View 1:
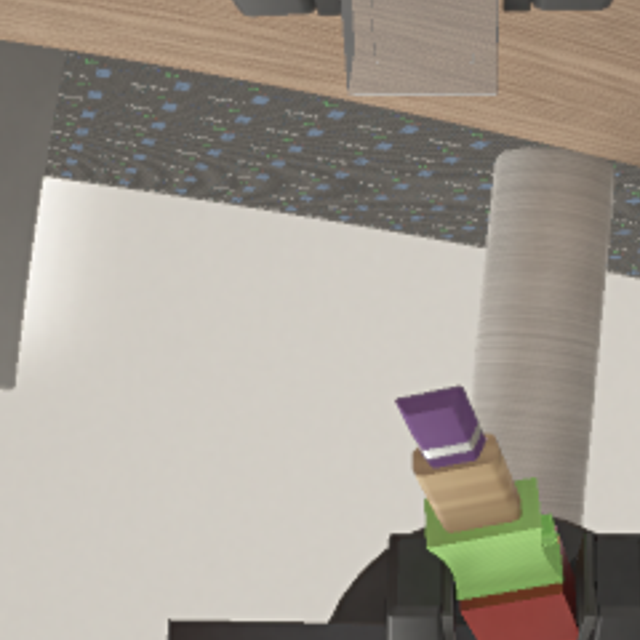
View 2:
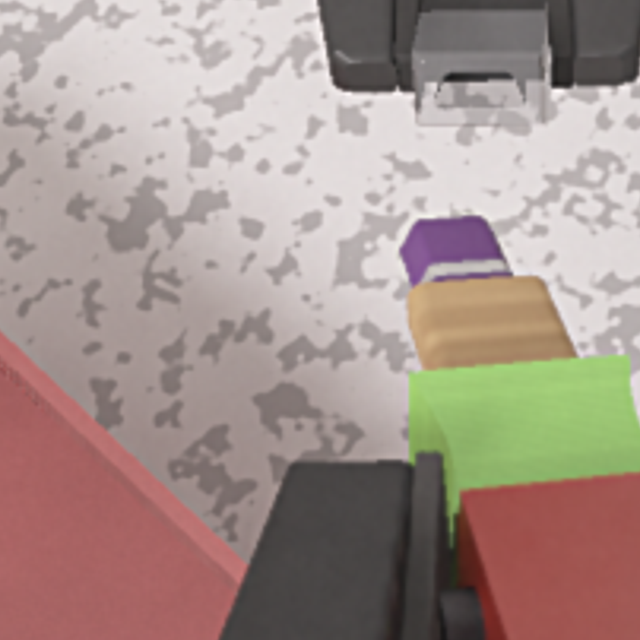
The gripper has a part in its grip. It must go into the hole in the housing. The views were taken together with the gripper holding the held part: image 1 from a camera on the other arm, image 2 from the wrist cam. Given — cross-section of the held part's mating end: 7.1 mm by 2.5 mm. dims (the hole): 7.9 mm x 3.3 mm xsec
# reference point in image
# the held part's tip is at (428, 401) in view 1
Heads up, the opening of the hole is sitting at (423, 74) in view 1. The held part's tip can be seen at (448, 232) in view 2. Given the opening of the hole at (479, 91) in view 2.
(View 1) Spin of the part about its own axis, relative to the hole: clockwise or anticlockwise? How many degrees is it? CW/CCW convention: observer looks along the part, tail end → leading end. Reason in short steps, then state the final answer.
Across its leading end, its midline runs from (394, 408) to (463, 394)
Matched to the hole, that would run from (394, 406) to (463, 396)
So it's rolled about 4° clockwise
Answer: clockwise, 4°

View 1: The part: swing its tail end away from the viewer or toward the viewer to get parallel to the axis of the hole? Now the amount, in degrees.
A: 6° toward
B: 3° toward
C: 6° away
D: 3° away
B

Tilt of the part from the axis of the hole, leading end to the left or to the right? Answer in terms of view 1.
left

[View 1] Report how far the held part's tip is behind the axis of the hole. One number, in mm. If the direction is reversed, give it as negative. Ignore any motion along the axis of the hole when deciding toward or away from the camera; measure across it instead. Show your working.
View 1: leading end at (428, 401), hole at (423, 74)
View 2: leading end at (448, 232), hole at (479, 91)
Let g be the gap along the axis, d the offset away from view 1's camera, and s the offset to the right in view 1
s ≈ -0.5 mm
In view 1 it looks 31.9 mm out along the axis: 0.82 g - 0.57 d = 31.9
In view 2 it looks 9.9 mm out along the axis: 0.37 g + 0.93 d - 0.1 s = 9.9
Solving: g = 36.2 mm, d = -3.8 mm
Answer: -3.8
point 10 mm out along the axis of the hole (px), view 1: (426, 170)
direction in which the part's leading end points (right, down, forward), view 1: [-0.22, -0.51, -0.83]
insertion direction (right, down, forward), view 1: [0.03, -0.58, -0.81]
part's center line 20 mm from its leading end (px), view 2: (509, 387)
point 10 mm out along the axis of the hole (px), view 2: (473, 136)
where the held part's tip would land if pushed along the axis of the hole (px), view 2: (473, 49)
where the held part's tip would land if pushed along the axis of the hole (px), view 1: (418, 102)
